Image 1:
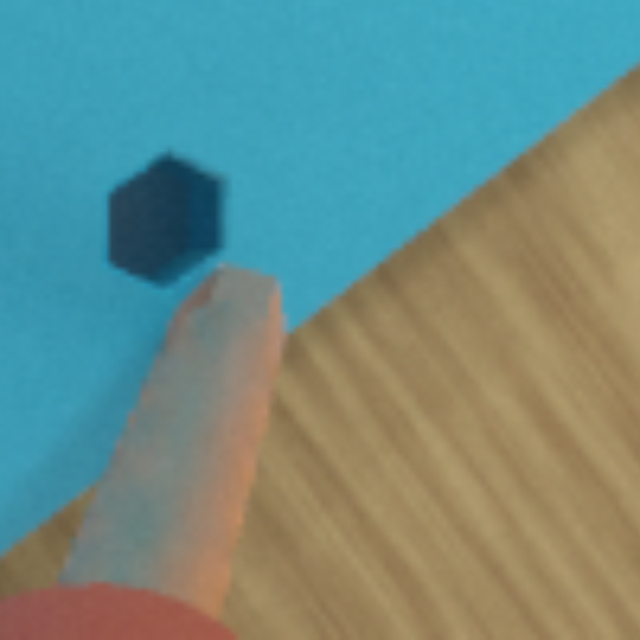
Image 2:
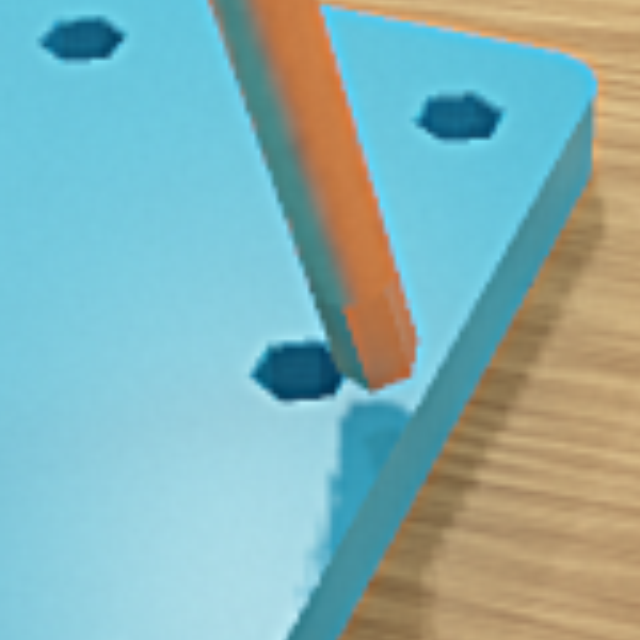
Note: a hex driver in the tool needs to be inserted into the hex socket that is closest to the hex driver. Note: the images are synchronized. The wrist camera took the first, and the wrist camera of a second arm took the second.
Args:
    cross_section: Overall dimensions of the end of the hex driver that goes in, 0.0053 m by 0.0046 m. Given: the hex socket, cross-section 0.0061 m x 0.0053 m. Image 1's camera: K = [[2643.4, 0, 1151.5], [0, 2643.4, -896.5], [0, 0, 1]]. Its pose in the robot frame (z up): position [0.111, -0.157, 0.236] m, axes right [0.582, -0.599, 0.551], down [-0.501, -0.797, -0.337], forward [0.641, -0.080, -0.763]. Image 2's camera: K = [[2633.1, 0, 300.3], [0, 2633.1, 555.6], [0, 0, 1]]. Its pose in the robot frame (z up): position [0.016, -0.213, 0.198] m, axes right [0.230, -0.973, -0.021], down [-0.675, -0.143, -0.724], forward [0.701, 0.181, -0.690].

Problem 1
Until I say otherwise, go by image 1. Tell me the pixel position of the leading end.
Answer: [232, 318]

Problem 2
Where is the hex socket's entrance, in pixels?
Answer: [167, 221]

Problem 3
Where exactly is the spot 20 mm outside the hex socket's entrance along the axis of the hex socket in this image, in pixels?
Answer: [292, 214]

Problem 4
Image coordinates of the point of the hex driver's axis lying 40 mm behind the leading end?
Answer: [148, 570]

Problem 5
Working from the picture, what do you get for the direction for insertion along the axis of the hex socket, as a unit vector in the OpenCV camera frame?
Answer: [-0.55, 0.34, 0.76]

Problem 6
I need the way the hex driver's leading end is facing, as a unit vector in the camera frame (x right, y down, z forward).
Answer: [-0.26, 0.22, 0.94]

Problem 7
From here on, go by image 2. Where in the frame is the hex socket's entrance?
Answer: [301, 370]

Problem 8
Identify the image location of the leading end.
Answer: [379, 359]

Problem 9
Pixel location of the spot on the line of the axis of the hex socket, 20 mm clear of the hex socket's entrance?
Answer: [294, 98]

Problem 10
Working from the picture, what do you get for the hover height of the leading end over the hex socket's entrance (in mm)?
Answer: 2.5 mm

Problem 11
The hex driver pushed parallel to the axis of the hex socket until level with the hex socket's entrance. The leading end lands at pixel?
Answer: [379, 390]

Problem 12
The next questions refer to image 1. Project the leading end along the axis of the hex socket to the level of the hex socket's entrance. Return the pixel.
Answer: [218, 317]

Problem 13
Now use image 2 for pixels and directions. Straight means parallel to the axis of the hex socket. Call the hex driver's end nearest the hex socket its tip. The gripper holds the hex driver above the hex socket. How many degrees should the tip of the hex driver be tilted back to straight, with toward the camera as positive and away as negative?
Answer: +18.4°

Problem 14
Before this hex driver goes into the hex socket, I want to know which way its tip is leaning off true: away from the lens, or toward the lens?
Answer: Away from the lens

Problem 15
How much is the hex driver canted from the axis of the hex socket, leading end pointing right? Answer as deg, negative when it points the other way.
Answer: 10.0

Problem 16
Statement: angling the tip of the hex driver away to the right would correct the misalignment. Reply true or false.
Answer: false

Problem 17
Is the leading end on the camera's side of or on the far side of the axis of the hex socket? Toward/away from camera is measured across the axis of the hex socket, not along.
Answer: Camera's side

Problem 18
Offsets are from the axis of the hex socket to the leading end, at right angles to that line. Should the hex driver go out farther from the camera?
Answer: Yes

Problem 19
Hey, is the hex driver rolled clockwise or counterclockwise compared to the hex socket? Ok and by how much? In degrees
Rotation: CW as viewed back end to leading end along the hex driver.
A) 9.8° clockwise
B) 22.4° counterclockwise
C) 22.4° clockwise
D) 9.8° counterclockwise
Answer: D
